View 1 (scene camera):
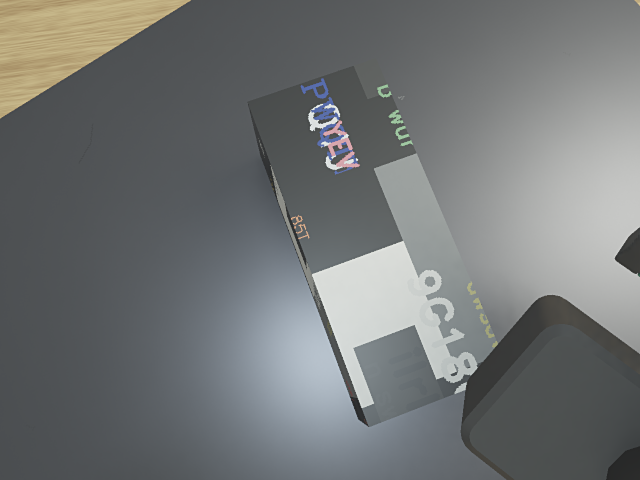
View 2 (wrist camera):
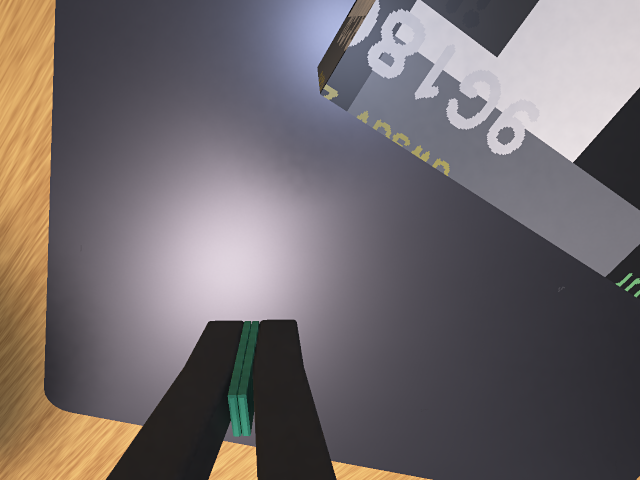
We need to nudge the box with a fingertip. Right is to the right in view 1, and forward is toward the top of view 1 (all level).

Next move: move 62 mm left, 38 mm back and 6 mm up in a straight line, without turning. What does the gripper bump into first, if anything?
Nothing
